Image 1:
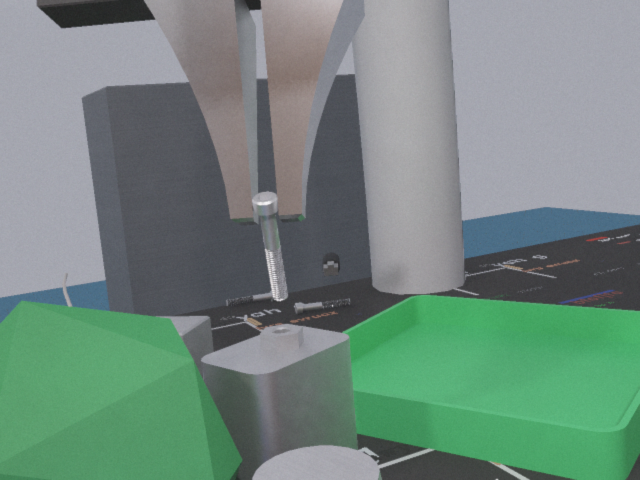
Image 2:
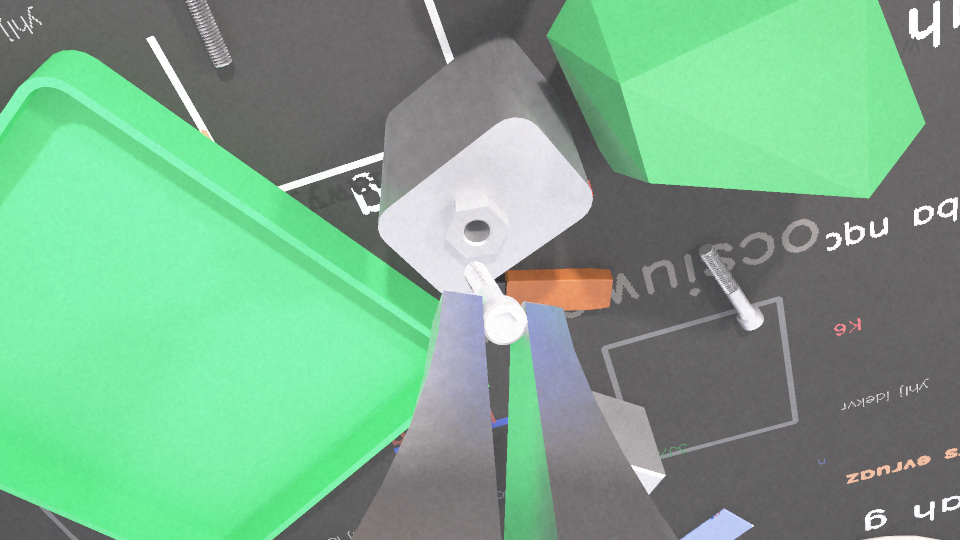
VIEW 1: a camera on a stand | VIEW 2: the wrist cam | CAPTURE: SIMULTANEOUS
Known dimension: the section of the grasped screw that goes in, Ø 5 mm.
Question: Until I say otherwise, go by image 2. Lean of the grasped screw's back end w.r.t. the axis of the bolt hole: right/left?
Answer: Right
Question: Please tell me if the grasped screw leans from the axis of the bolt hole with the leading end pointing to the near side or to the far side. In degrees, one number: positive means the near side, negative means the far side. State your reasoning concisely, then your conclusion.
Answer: Leading end at (475, 272)
30 mm back along its center line: (499, 313)
If it were straight, that would be at (485, 368)
The difference has a component of 45.8 px to the near side
At about 4.31 px/mm, that's 45.8 / 4.31 = 10.6 mm
Its back end leans asin(10.6 / 30) = 21° that way, so its leading end points to the far side
Answer: -21
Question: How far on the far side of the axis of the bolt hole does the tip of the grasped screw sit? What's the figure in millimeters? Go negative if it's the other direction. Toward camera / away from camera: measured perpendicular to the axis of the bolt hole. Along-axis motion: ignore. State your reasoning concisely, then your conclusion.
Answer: Image 2: leading end at (475, 272), bolt hole at (477, 232)
Image 1: leading end at (280, 296), bolt hole at (281, 330)
Let g be the gap along the axis, d the offset away from image 2's camera, and s the offset to the right in image 2
s ≈ -1.3 mm
In image 2 it looks 8.3 mm out along the axis: 0.54 g + 0.84 d + 0.01 s = 8.3
In image 1 it looks 10.7 mm out along the axis: 0.96 g + 0.27 d - 0.05 s = 10.7
Solving: g = 10.1 mm, d = 3.4 mm
Answer: 3.4
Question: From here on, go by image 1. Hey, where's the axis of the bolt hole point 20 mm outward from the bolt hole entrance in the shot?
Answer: (275, 268)
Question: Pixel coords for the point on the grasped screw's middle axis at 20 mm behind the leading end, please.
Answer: (272, 243)
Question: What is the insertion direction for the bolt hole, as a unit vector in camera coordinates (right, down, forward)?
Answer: [0.08, 0.98, 0.16]
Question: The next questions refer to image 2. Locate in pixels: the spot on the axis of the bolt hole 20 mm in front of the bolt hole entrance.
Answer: (483, 287)
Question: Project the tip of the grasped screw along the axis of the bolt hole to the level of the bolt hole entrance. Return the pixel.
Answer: (472, 246)
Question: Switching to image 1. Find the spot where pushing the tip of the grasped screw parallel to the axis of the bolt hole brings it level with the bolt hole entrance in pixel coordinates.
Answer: (283, 326)
